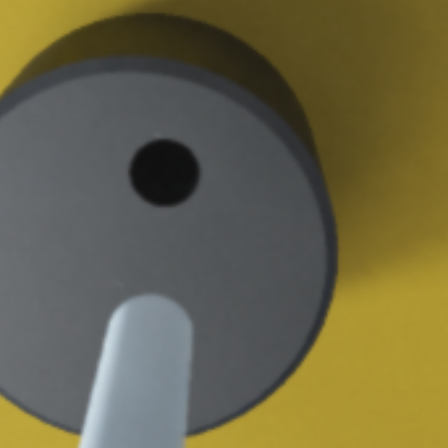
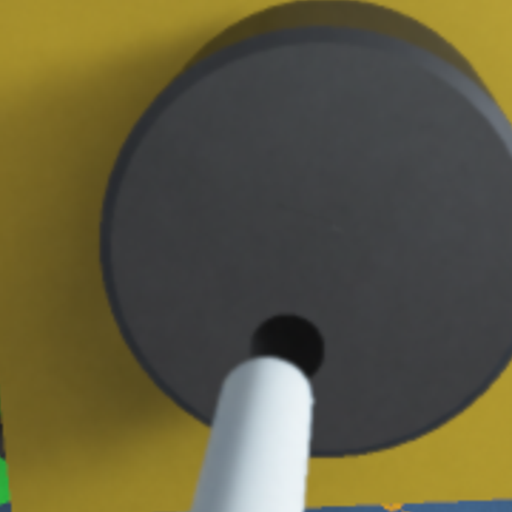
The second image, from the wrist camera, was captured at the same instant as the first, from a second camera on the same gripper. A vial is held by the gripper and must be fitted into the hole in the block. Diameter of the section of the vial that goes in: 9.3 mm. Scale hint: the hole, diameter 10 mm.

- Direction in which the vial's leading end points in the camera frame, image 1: [0.00, -0.23, 0.97]
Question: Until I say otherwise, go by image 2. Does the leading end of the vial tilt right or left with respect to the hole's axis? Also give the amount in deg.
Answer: 0 degrees
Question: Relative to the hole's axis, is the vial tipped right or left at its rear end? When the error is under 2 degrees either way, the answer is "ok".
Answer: ok
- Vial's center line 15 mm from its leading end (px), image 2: (255, 461)
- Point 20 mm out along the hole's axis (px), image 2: (278, 411)
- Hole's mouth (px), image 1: (164, 173)
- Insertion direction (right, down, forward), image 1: [0.00, -0.23, 0.97]
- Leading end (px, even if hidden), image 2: (266, 397)
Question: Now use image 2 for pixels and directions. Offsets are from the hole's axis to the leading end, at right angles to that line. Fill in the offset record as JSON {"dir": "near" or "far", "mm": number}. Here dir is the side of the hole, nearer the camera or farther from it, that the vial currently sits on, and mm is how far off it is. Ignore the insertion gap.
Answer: {"dir": "near", "mm": 8.0}
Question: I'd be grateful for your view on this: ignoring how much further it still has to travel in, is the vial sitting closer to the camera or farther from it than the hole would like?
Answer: closer
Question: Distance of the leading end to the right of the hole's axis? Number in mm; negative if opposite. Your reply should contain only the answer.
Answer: -1.5
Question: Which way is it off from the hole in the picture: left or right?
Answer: Left
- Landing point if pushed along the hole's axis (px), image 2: (284, 291)
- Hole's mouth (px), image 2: (287, 349)
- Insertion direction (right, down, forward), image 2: [0.00, -0.19, 0.98]
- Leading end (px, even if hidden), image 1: (151, 330)
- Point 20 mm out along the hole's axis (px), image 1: (155, 219)
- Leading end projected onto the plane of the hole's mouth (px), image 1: (167, 228)
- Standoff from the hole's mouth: 34.9 mm
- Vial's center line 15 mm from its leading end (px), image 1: (141, 392)
